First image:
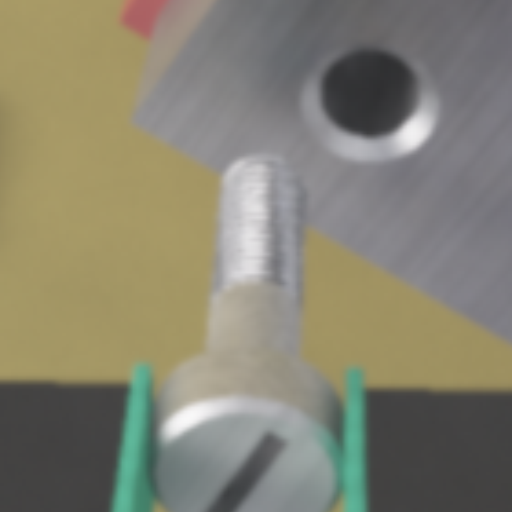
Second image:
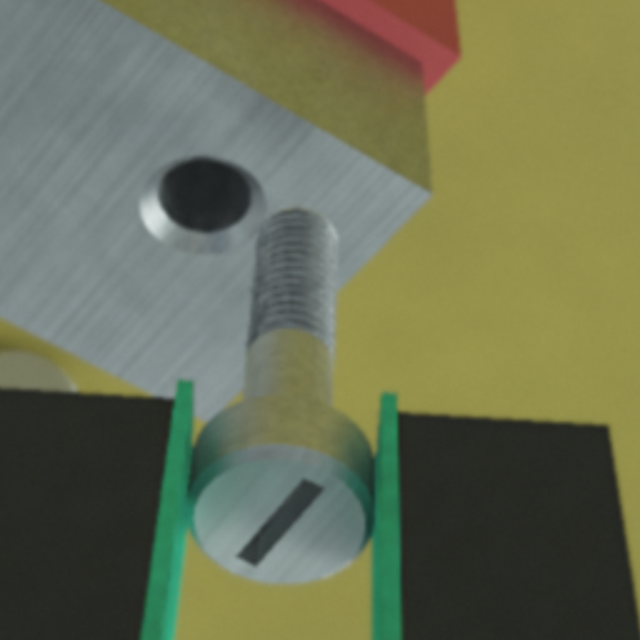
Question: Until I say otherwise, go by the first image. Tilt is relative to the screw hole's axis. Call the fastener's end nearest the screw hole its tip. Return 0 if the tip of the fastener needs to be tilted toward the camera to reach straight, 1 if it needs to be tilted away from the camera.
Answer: 1
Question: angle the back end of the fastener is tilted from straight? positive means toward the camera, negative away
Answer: -4°
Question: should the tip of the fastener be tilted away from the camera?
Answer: yes
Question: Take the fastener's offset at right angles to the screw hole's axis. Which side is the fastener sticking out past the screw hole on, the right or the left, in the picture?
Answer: left
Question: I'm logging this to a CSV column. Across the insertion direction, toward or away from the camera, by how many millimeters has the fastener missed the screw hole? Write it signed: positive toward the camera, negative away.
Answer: -4
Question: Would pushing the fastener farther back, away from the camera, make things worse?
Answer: Yes
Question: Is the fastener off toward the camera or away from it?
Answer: away
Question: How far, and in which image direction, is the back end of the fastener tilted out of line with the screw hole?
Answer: 2° to the right
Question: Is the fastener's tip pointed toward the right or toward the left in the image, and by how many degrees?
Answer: Toward the left, 2°
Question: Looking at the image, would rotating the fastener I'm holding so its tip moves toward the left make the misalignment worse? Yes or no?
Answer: Yes
